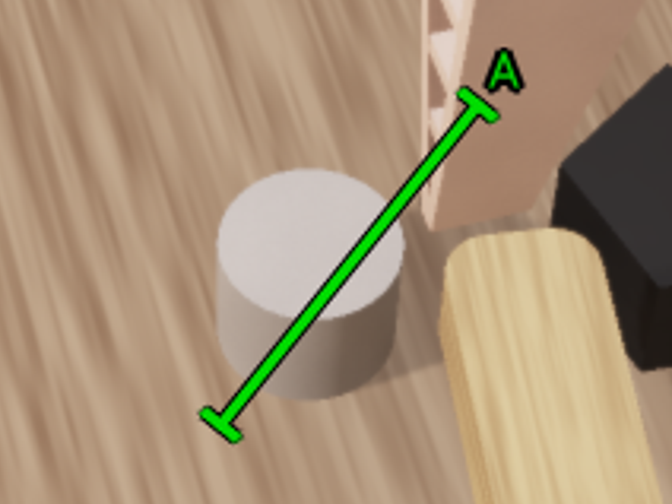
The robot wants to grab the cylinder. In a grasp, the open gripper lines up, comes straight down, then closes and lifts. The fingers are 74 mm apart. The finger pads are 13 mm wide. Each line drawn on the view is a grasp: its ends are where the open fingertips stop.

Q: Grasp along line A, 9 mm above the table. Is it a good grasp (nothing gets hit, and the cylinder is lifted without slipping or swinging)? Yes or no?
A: Yes
